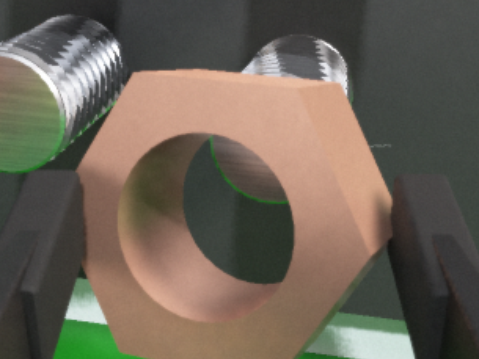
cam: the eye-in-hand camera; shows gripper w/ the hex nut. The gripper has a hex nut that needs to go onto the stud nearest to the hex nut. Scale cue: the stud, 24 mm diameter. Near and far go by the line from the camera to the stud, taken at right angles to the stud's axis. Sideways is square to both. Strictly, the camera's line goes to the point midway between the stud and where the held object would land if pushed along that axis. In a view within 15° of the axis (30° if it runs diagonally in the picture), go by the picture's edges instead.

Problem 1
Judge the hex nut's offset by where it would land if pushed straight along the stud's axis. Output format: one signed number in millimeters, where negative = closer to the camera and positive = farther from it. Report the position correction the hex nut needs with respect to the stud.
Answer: -2.1
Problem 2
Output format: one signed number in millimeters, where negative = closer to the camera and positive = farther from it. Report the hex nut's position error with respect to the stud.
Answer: 2.1
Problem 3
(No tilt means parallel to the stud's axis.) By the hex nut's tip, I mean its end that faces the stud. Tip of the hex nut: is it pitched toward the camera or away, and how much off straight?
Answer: Away, 6°
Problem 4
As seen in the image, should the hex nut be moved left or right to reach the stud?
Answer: Left
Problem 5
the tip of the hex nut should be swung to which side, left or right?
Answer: left
